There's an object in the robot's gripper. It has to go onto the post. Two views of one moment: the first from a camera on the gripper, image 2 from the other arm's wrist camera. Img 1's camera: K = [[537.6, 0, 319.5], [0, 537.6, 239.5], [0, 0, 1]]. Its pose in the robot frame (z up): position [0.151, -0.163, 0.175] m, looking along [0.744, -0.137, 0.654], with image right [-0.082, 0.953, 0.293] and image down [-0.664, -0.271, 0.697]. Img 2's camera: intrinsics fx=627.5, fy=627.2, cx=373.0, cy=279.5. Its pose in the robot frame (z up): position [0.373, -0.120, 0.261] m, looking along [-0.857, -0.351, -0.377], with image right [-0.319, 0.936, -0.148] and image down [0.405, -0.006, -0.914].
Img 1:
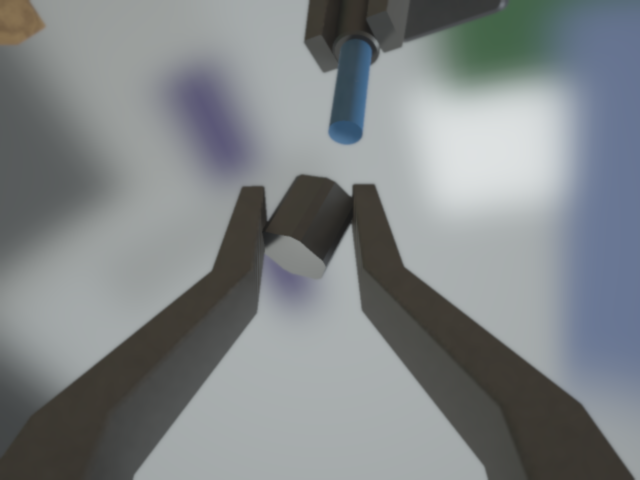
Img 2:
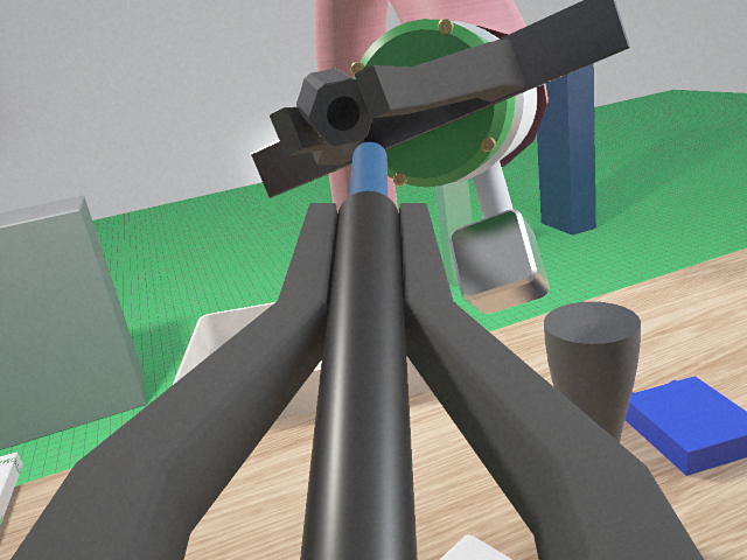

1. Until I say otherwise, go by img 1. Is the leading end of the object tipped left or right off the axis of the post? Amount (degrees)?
19.0° right
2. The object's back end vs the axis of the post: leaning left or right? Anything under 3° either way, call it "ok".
left
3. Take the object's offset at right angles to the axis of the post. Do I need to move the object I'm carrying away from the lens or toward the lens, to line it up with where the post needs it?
I need to move it toward the lens.
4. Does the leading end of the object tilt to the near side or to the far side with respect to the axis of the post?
near side
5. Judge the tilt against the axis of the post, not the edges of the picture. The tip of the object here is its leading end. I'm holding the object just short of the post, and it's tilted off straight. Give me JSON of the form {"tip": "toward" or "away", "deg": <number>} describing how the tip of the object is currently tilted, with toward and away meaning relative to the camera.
{"tip": "toward", "deg": 2.3}
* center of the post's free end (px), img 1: [345, 133]
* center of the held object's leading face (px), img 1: [325, 198]
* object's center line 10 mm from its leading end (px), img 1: [303, 235]
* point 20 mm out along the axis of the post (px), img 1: [335, 212]
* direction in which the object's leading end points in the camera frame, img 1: [0.44, -0.78, 0.45]
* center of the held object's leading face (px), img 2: [343, 113]
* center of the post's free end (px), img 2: [369, 158]
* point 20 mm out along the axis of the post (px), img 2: [370, 122]
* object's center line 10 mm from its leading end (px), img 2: [332, 104]
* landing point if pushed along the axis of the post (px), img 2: [340, 134]
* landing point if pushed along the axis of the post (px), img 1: [331, 155]
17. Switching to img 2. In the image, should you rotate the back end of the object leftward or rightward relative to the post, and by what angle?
Rightward, 16.5°
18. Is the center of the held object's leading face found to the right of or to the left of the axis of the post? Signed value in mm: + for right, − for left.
-6.4
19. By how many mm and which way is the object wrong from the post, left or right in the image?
6.4 mm left
